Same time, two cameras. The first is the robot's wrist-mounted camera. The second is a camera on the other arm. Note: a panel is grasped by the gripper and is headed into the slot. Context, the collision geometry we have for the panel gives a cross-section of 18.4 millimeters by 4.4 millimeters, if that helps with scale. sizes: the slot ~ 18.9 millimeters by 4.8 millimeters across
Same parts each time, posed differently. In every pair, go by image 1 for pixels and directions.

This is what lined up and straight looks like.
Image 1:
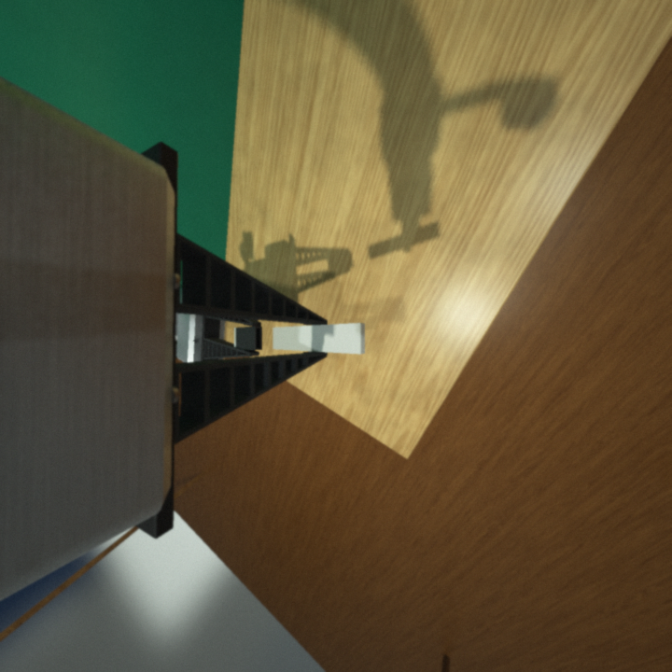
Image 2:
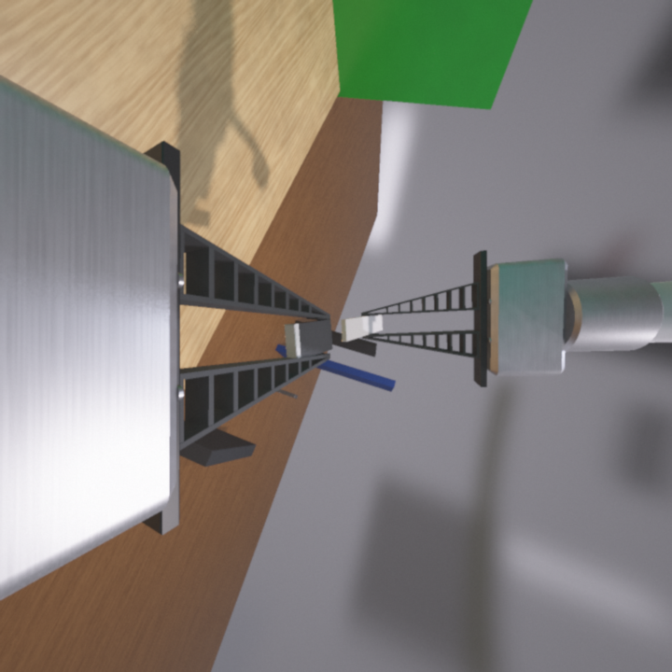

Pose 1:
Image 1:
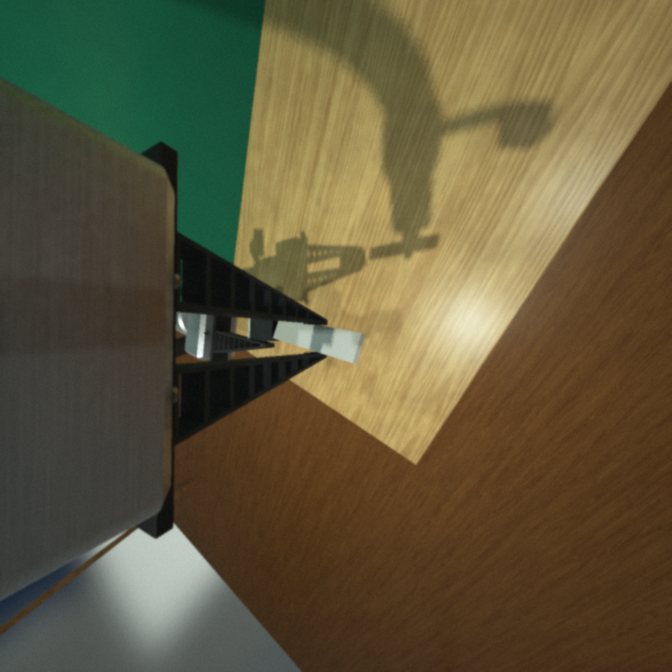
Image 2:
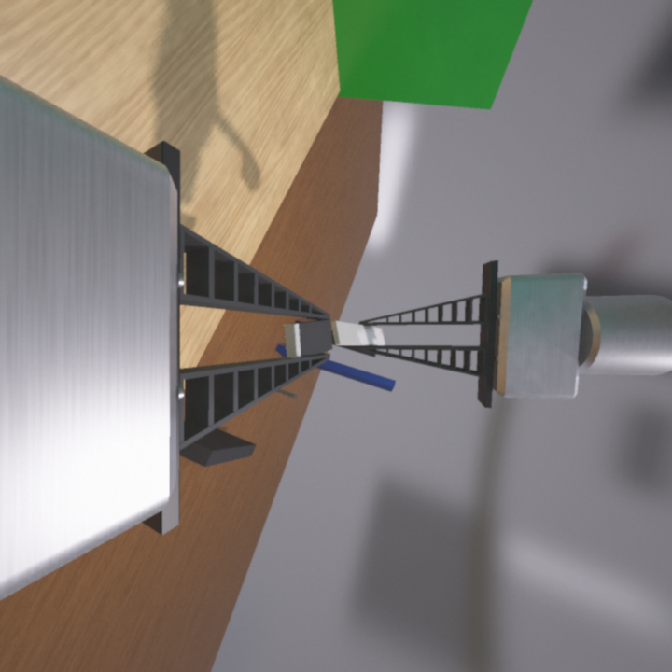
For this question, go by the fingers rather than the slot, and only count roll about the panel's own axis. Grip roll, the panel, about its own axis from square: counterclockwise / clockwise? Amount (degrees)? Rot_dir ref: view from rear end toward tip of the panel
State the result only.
clockwise, 15 deg
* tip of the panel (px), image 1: x=278, y=328
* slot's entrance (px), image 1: x=275, y=328

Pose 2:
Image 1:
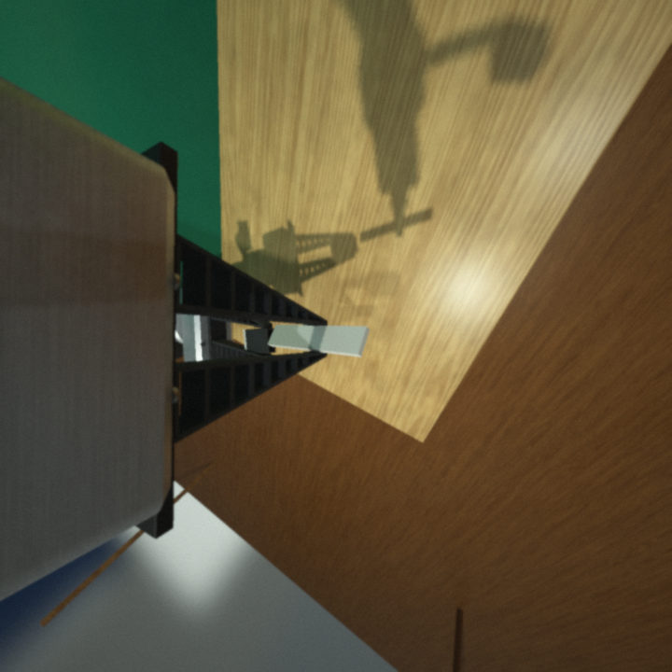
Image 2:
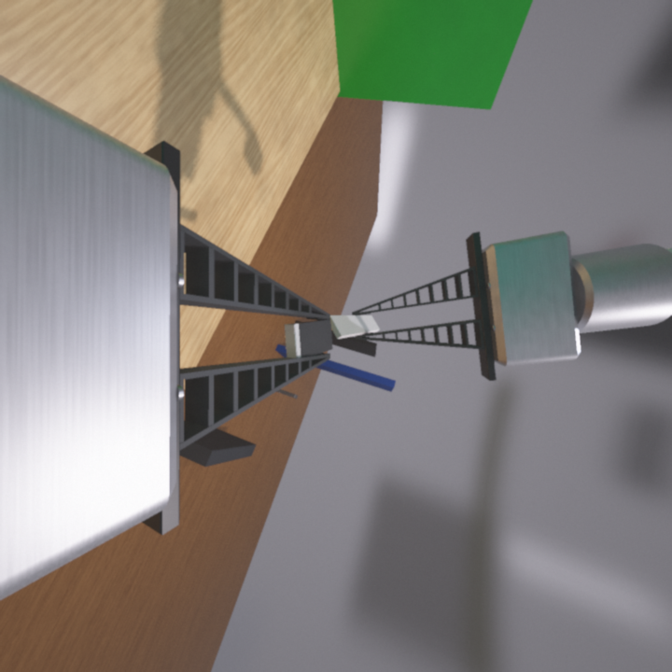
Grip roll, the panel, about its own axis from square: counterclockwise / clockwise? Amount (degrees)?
clockwise, 25 deg
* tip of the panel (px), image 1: x=273, y=335
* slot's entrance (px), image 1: x=271, y=340

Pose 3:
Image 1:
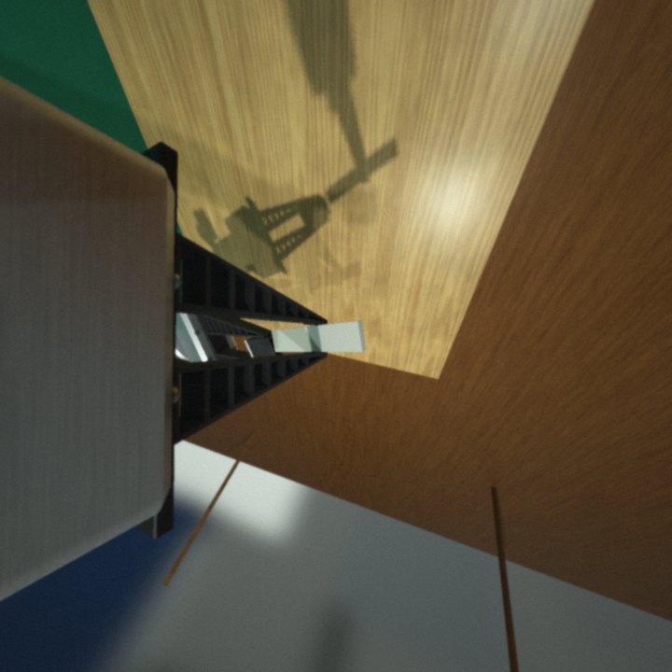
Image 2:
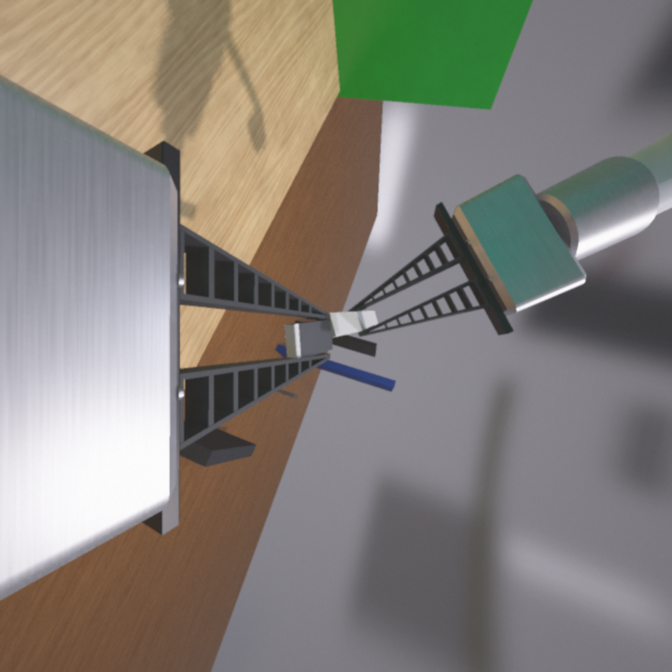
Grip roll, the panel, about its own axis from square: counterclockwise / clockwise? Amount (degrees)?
counterclockwise, 11 deg
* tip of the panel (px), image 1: x=275, y=340
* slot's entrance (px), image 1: x=275, y=347
